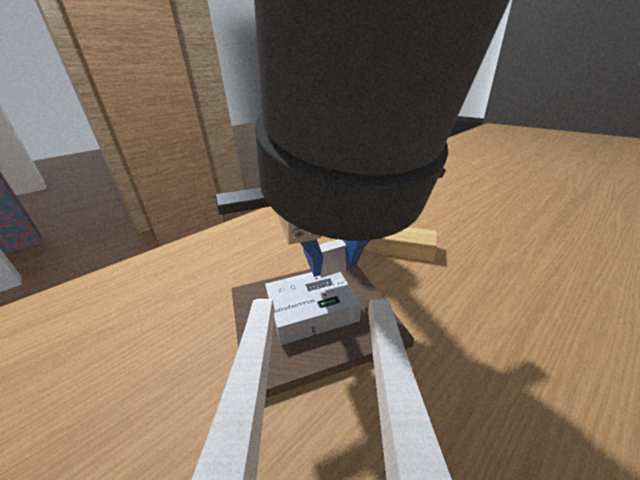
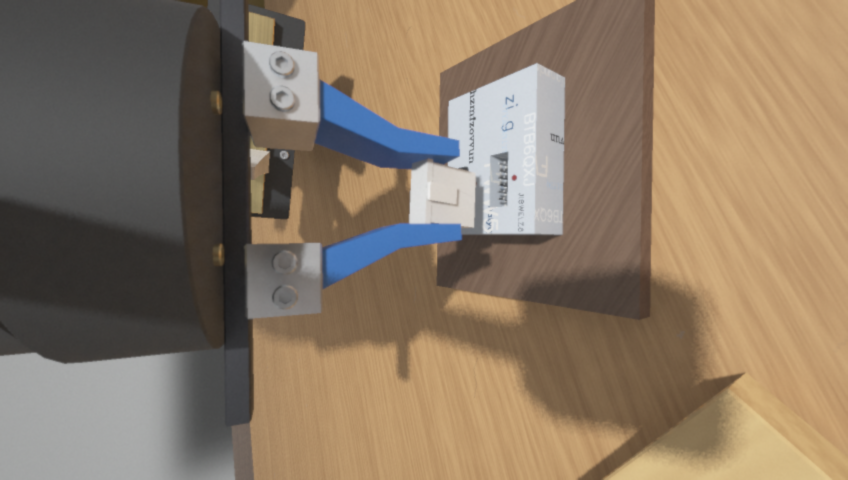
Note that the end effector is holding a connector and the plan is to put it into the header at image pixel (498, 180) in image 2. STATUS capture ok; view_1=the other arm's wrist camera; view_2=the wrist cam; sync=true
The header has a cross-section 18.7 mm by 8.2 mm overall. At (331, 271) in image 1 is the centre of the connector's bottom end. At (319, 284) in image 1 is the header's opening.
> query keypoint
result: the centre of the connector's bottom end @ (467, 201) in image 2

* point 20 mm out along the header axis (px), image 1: (318, 261)
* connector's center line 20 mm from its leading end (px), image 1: (329, 246)
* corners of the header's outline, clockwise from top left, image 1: (304, 284), (330, 277), (334, 284), (308, 291)
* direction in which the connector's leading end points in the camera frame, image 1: [0.08, 0.83, 0.55]
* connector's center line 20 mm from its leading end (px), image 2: (420, 192)
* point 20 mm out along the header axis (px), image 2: (456, 173)
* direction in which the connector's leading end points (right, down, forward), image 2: [0.79, 0.06, 0.61]
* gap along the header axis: 11.8 mm
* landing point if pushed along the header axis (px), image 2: (491, 203)
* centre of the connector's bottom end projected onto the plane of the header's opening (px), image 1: (331, 284)

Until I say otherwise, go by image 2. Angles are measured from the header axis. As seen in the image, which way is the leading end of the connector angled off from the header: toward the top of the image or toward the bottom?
bottom

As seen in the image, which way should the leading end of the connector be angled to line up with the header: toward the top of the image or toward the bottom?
top

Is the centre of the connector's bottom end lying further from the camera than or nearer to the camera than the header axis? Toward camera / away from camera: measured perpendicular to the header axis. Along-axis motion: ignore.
further

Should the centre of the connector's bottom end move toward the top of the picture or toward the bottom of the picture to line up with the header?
up

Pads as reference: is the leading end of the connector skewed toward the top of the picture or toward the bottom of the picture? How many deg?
down, 4°

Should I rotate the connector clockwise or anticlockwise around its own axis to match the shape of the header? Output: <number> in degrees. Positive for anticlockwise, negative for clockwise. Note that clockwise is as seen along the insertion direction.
-1

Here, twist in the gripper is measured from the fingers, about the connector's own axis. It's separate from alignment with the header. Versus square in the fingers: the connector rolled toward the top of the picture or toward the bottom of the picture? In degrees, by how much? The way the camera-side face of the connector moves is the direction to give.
0°

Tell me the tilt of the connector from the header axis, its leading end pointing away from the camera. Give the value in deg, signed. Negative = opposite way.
-1

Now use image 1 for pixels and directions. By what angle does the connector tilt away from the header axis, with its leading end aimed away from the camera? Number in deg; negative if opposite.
+1
